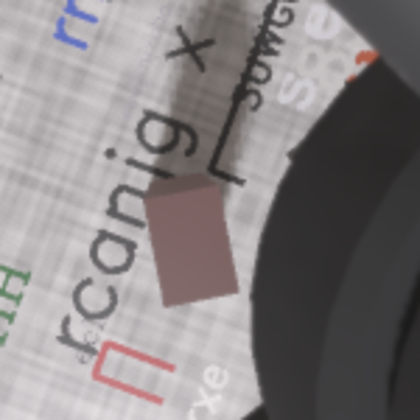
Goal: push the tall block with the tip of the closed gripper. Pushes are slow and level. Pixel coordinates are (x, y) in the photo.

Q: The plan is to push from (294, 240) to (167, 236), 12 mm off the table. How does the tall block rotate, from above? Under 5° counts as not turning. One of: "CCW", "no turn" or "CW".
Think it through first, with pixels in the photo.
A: In the photo, it goes mostly left.
The center of mass is at (185, 226). Projected to the push's height, it's at (183, 216).
The push's line passes below the center of mass.
Pushing left, below the center of mass, turns it clockwise.
Answer: CW
